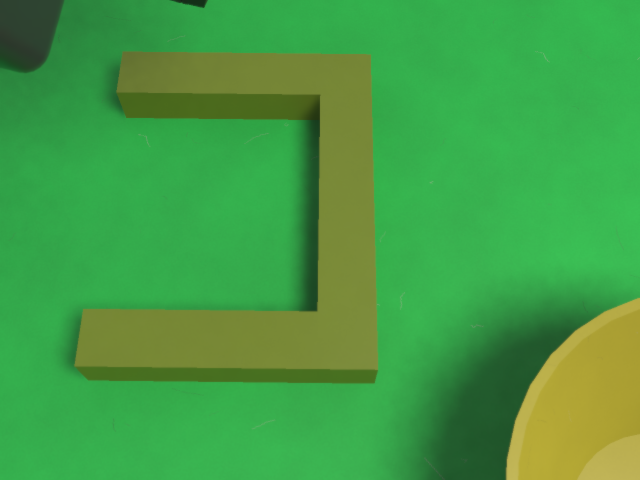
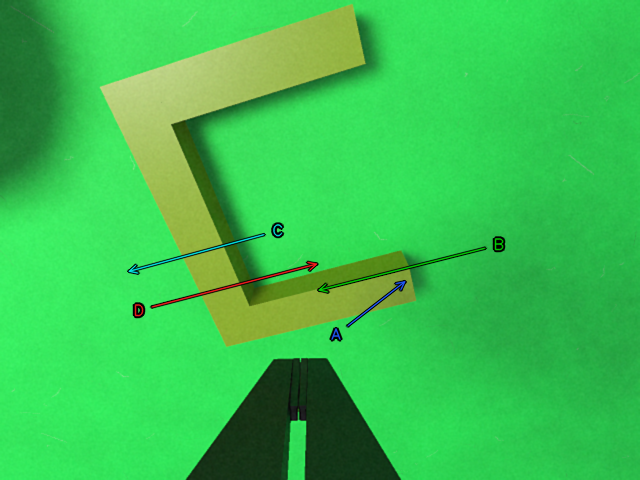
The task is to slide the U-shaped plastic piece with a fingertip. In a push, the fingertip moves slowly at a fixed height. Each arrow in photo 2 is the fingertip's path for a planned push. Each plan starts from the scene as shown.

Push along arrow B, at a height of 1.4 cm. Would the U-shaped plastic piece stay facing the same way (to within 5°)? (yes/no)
no

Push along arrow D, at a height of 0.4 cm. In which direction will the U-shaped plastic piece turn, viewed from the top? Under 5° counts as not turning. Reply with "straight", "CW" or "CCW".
CCW

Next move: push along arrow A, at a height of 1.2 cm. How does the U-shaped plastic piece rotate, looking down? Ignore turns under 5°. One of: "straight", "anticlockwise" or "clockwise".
anticlockwise
